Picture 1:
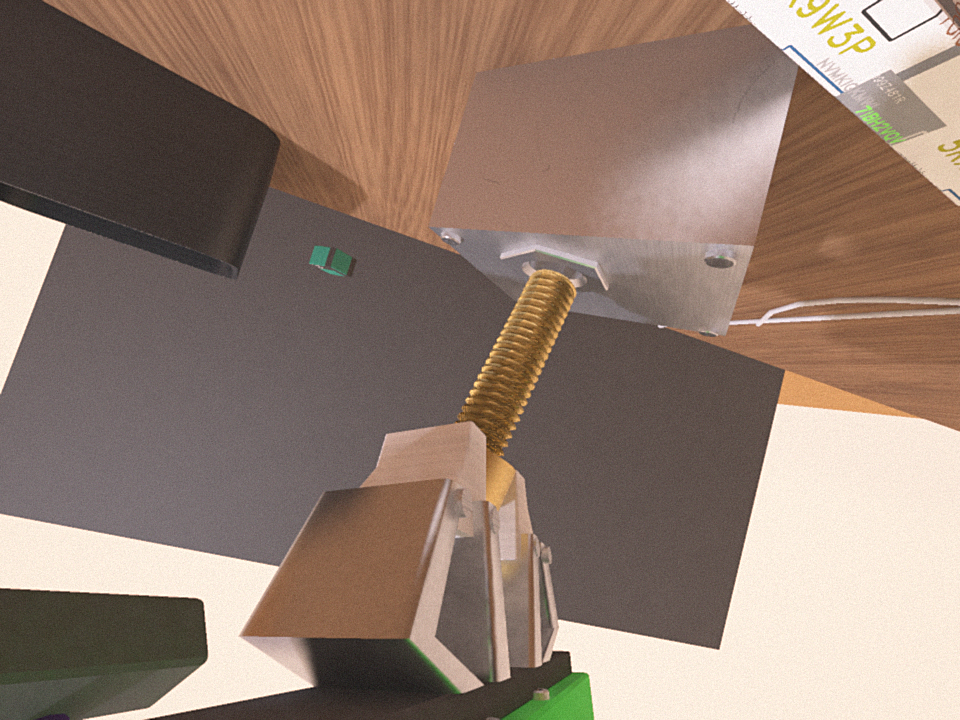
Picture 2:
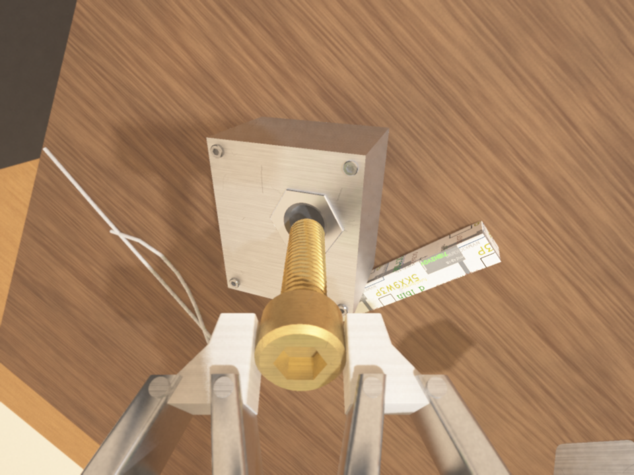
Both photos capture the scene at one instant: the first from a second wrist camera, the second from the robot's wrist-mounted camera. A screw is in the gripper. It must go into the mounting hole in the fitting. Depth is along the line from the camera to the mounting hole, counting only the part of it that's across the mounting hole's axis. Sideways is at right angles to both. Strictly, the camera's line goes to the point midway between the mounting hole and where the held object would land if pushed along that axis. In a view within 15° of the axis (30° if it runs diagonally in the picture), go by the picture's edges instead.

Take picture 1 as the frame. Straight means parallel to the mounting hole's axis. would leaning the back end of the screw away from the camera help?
yes
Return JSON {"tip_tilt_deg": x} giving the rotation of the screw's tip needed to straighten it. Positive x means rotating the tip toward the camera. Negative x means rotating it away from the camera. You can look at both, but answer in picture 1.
{"tip_tilt_deg": 18.3}
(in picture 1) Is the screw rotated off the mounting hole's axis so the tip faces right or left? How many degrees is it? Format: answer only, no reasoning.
Right, 8.6°
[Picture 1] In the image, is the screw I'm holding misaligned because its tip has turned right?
Yes
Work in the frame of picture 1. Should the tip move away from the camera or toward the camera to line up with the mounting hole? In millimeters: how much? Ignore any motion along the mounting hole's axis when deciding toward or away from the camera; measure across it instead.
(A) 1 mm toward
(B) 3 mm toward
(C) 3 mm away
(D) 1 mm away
C
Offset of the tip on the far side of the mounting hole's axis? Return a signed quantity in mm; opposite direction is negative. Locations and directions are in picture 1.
-3
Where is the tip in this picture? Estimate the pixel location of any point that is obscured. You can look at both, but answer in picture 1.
(553, 285)
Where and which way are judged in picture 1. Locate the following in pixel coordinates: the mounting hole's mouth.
(553, 274)
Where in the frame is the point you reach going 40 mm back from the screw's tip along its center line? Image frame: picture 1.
(499, 395)
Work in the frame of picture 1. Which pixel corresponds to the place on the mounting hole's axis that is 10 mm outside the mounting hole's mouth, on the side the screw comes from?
(545, 304)
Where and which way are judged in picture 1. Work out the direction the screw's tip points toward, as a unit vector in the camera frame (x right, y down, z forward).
[0.44, -0.83, 0.36]
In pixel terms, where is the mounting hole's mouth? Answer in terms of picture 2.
(305, 224)
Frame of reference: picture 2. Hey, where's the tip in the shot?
(306, 233)
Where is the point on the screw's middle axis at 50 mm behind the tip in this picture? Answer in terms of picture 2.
(303, 306)
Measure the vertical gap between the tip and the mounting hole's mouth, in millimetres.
5 mm
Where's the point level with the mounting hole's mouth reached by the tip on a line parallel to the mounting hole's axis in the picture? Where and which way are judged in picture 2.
(310, 229)
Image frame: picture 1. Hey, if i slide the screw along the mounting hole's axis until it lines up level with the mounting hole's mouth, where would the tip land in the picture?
(557, 272)
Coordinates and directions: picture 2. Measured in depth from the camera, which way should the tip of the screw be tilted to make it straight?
Toward the camera
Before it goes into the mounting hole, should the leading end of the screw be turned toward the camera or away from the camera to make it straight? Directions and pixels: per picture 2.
toward
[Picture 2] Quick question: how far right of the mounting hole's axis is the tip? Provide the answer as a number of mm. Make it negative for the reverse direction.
+3
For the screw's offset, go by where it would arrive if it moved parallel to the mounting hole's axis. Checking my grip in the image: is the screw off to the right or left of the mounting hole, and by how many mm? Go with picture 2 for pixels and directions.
Right, 3 mm
